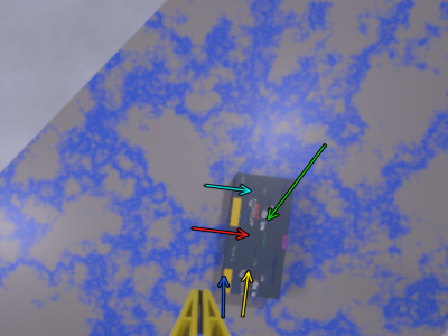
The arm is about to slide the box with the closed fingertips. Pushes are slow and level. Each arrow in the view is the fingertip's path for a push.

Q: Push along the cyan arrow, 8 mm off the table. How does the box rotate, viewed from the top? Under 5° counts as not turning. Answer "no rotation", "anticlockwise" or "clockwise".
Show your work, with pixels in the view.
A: The push goes from [205, 185] to [249, 190].
In the view, it goes mostly right.
The center of mass is at [255, 236].
The push's line passes above the center of mass.
Pushing right, above the center of mass, turns it clockwise.
Answer: clockwise
